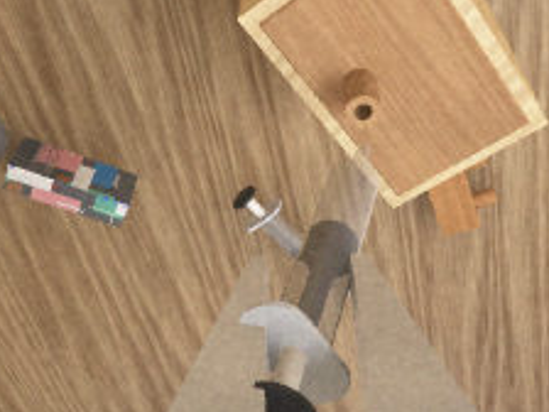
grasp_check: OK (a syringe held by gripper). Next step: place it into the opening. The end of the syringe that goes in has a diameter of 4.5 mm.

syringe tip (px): [364, 149]
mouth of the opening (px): [363, 112]
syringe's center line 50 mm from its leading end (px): [324, 265]
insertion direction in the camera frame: [0.05, -0.60, 0.80]
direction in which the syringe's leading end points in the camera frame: [0.28, -0.56, 0.78]
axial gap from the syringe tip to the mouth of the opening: 26 mm
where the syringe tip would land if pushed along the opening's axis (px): [359, 103]
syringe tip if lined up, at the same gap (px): [368, 159]
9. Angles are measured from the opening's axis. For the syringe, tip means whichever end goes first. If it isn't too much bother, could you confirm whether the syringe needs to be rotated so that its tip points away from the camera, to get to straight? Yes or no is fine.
No
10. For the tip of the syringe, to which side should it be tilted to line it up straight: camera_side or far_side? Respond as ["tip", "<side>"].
["tip", "camera_side"]
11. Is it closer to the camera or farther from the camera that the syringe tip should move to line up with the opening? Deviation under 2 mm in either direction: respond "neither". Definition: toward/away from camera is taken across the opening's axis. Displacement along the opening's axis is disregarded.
farther
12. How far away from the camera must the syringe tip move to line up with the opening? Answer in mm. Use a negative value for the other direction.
3
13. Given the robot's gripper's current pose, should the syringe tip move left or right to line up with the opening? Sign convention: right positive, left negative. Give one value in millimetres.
1
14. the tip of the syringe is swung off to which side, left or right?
right
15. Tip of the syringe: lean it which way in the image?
Left
